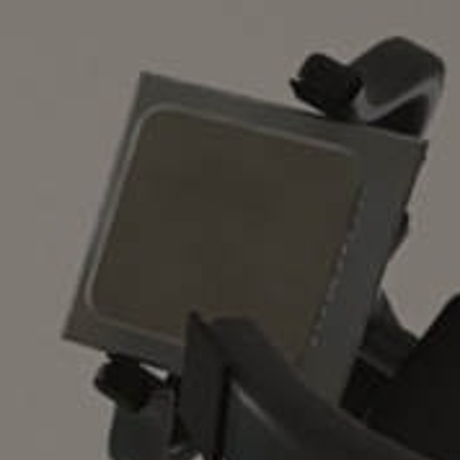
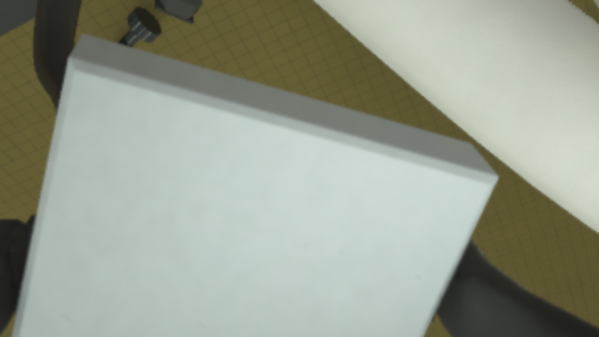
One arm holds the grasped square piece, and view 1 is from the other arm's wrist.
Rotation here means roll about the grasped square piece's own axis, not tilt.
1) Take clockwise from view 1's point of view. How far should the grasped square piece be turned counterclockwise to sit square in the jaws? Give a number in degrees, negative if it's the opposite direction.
-16
